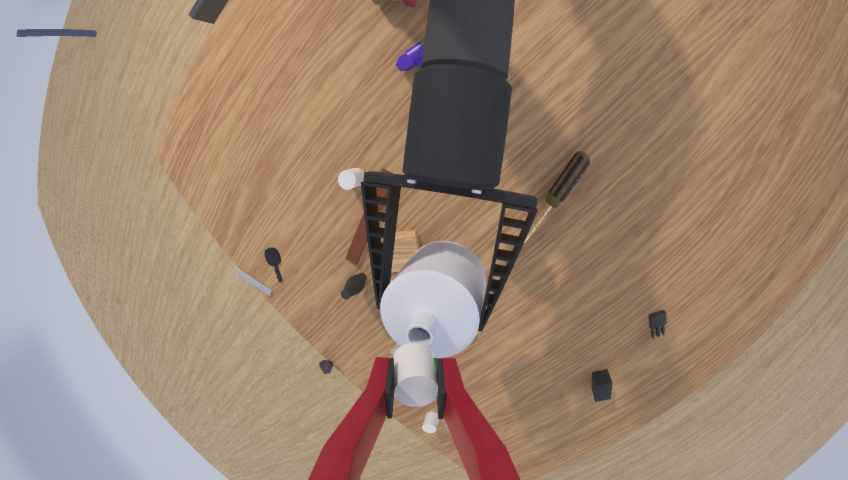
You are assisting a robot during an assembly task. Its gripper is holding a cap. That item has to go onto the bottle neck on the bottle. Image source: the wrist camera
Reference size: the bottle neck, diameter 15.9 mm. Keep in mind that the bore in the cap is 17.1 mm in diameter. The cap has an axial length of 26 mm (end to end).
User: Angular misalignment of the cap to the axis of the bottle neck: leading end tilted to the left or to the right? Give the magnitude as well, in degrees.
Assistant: 18° left
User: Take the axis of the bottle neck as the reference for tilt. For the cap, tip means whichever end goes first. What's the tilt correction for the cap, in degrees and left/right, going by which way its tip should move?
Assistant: 18° right
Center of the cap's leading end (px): (412, 357)
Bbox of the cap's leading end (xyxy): [393, 342, 432, 372]
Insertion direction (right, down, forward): [0.25, -0.31, 0.92]
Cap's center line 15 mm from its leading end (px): (414, 376)
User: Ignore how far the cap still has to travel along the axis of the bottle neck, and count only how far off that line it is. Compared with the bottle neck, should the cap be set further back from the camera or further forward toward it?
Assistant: Further forward
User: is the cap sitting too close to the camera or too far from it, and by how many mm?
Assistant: too far from the camera, 4.5 mm
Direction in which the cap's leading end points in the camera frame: [-0.08, -0.33, 0.94]
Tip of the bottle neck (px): (419, 337)
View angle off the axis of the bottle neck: 37°
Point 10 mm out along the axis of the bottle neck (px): (414, 347)
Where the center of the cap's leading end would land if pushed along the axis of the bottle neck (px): (419, 343)
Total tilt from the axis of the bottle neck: 19°
